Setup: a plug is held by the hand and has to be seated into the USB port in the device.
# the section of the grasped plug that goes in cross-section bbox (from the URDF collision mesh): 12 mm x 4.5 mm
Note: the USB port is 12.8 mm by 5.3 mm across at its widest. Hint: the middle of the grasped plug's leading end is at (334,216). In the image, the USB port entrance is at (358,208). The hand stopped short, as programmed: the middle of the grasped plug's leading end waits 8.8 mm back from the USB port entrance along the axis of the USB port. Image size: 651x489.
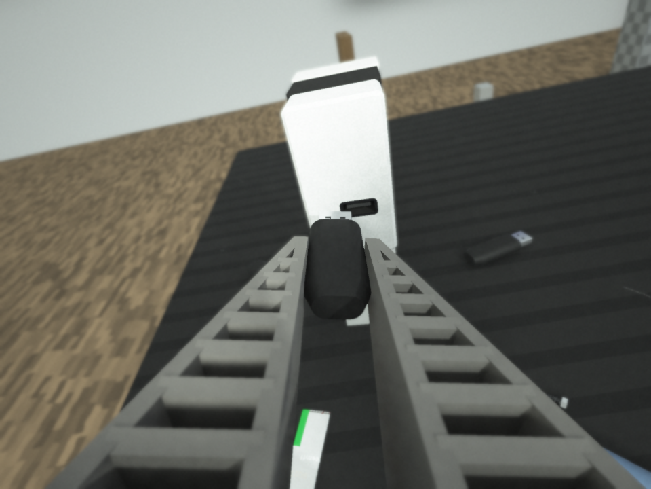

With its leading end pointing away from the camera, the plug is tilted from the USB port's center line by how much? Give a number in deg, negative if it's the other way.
6

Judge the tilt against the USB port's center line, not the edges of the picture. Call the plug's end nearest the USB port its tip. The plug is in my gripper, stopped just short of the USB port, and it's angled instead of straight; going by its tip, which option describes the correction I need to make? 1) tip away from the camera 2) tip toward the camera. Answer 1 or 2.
2

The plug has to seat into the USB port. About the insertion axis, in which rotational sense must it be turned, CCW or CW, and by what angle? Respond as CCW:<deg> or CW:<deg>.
CCW:12

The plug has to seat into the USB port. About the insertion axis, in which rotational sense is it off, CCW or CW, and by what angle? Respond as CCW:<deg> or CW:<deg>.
CW:12

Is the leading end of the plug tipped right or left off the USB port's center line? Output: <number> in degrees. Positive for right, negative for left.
-3

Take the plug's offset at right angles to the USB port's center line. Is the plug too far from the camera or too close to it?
Too close to the camera, by 1.5 mm.

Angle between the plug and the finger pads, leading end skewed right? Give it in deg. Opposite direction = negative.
0
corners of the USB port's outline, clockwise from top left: (342,204), (374,200), (375,211), (344,215)
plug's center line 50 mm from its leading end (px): (337,301)
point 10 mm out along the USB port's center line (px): (359,221)
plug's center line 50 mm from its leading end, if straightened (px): (328,316)
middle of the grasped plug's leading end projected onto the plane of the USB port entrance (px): (335,204)
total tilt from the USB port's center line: 7°
